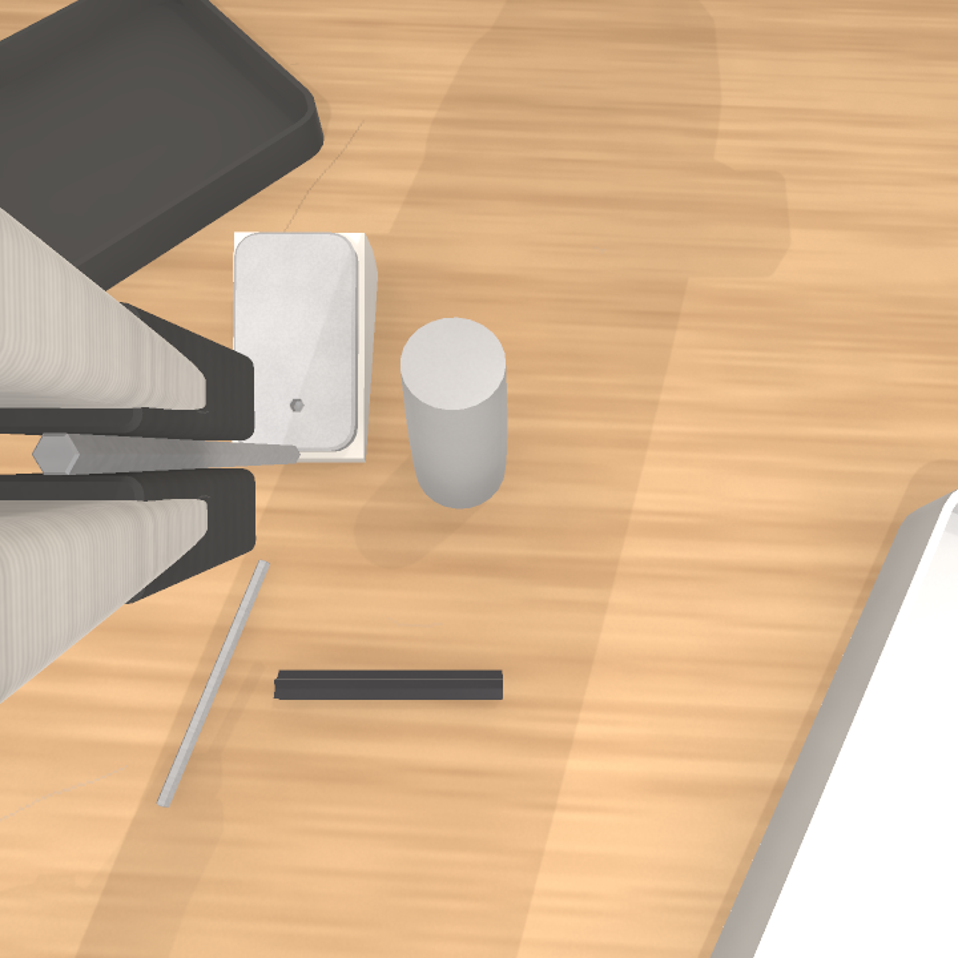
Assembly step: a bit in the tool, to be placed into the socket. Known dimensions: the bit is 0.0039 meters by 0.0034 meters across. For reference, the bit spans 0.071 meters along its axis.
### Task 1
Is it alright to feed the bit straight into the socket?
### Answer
No. Swing the bit's tail end 3° up in the image, pivoting on its leading end. Move the bit 22.4 mm left and 20.3 mm up in the image. Then push it straight in.
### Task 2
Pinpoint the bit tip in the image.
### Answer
[290, 454]
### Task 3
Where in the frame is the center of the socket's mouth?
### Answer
[296, 405]
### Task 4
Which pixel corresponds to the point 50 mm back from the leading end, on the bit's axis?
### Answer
[171, 454]
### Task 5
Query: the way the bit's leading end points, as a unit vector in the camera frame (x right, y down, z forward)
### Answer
[-0.01, -0.04, 1.00]
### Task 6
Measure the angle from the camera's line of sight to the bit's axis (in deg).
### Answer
15°
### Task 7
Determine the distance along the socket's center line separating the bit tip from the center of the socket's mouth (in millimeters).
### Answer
85.1 mm
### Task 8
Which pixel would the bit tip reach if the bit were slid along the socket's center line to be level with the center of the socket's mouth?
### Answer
[367, 469]
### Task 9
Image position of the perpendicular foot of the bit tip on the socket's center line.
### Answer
[172, 346]
